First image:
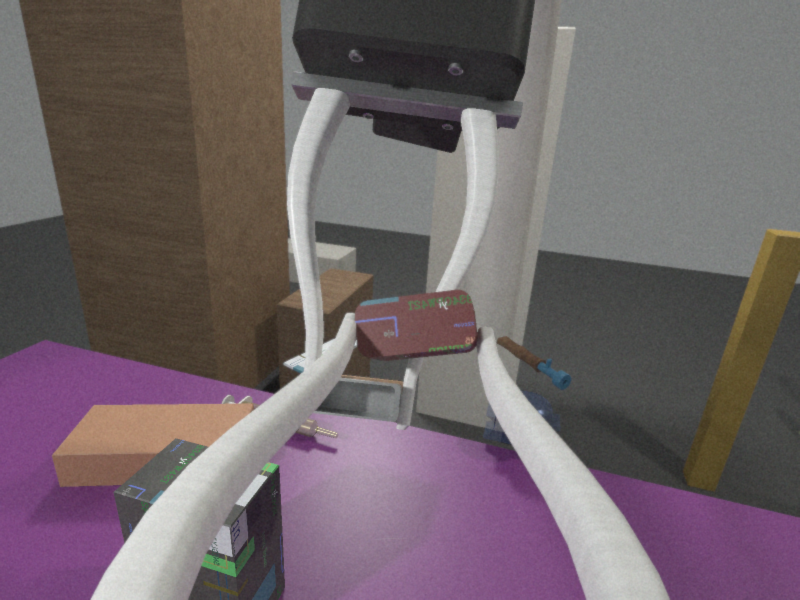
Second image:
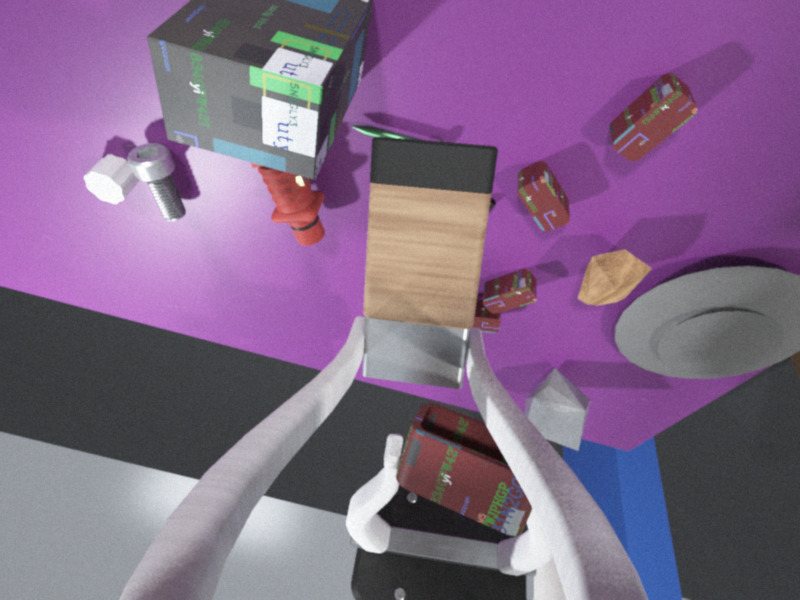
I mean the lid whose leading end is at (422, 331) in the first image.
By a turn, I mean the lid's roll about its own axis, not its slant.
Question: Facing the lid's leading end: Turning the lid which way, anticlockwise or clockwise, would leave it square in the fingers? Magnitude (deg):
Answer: 11 degrees anticlockwise
